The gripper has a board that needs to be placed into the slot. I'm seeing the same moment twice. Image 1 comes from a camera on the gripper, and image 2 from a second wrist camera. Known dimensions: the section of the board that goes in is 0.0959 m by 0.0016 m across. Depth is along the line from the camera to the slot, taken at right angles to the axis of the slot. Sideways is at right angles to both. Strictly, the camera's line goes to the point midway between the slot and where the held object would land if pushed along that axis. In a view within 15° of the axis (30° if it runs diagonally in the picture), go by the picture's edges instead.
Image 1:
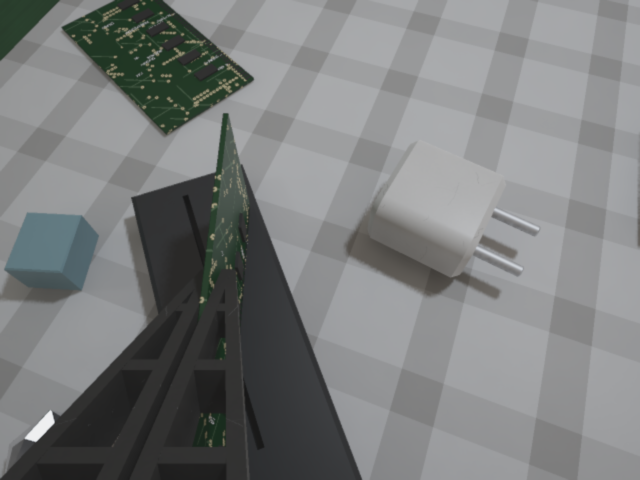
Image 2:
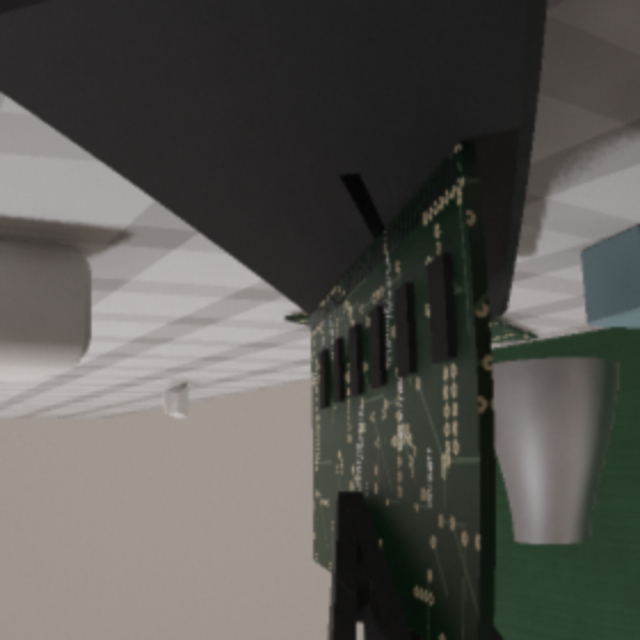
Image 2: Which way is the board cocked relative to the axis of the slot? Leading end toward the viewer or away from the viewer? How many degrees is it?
Away, 1 deg

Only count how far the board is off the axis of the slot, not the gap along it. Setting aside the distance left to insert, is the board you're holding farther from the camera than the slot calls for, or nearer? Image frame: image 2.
Nearer

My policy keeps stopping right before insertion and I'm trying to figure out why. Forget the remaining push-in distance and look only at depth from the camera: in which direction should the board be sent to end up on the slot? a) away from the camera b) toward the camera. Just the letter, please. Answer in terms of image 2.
a

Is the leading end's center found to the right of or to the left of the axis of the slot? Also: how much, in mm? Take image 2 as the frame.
Left, 5.3 mm

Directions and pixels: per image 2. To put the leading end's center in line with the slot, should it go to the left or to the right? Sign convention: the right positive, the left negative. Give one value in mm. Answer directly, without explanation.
+5.3

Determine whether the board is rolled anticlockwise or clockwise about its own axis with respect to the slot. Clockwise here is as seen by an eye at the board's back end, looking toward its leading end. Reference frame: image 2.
Clockwise

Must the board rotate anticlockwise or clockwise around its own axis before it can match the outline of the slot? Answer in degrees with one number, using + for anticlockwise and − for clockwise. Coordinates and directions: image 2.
+21
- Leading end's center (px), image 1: (238, 329)
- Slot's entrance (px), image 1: (218, 305)
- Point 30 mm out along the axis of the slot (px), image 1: (199, 269)
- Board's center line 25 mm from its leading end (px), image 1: (225, 303)
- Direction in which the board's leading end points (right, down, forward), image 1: [-0.01, 0.46, 0.89]
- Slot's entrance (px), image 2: (396, 269)
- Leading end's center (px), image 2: (363, 259)
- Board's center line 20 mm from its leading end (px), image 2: (368, 390)
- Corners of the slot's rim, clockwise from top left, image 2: (341, 180), (361, 178), (423, 314), (413, 315)
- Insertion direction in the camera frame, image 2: [-0.01, -1.00, 0.05]
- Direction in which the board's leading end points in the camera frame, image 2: [-0.01, -1.00, 0.06]
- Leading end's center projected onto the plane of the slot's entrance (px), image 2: (363, 255)
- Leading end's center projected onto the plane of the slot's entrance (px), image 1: (238, 329)
